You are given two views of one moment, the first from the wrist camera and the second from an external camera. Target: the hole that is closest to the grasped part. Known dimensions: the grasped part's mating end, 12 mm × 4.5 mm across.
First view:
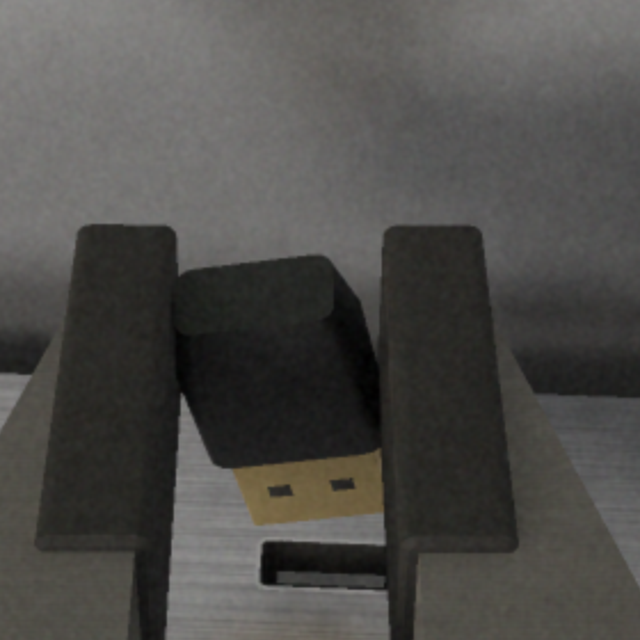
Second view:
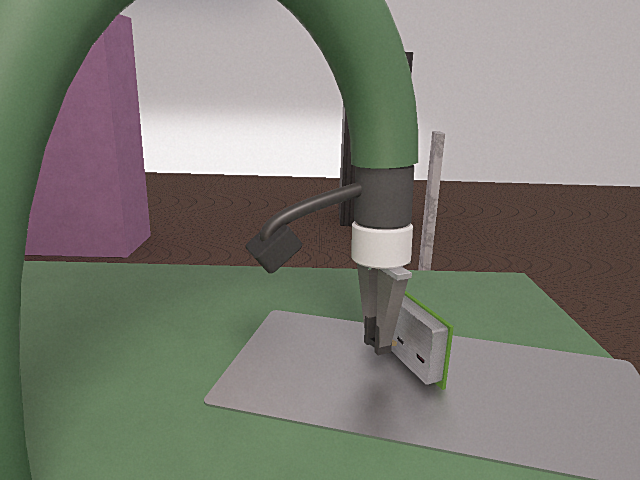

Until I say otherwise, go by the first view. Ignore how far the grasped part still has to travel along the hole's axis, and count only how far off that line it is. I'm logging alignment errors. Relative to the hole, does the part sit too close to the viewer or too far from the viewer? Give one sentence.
It sits too close to the viewer.
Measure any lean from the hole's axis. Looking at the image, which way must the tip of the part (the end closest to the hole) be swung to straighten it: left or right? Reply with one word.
left
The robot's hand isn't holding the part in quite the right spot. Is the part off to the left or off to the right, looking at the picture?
It's off to the left.
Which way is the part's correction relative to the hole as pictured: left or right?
Right
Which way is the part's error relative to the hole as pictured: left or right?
Left
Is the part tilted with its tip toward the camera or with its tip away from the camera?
It's tilted 13° with its tip away from the camera.
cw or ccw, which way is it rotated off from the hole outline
ccw
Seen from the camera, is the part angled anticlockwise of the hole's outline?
Yes
